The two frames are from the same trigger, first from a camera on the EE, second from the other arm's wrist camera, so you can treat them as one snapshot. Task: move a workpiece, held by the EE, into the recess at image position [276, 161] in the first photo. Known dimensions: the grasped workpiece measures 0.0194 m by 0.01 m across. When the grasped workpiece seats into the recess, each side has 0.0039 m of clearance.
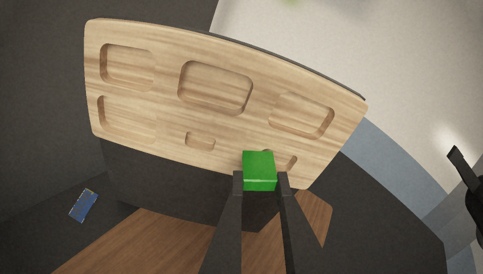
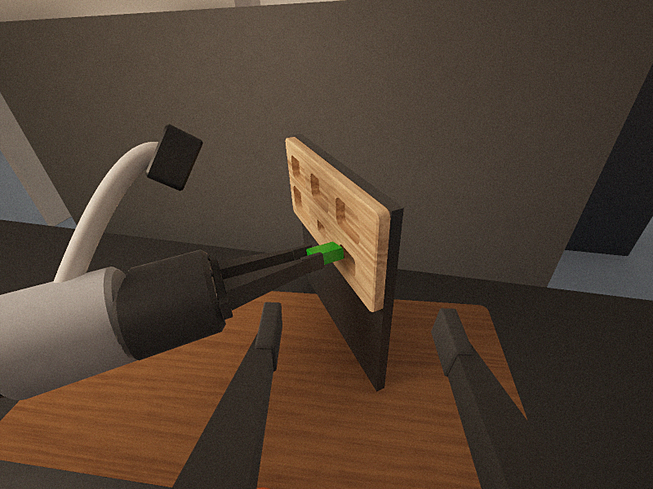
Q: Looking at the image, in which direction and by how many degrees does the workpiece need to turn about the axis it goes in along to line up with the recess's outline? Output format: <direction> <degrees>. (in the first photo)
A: clockwise 16
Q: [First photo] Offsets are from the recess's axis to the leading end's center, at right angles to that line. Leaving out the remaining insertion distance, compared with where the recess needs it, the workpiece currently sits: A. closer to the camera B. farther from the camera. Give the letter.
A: A
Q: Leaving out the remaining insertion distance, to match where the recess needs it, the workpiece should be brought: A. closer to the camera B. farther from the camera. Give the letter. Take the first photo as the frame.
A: B
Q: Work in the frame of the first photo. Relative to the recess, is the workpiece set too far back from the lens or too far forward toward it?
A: Too far forward toward the lens, 8 mm.
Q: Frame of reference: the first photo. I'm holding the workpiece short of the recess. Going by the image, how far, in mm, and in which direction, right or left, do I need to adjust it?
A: 12 mm, right
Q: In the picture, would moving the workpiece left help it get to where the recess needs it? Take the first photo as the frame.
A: No
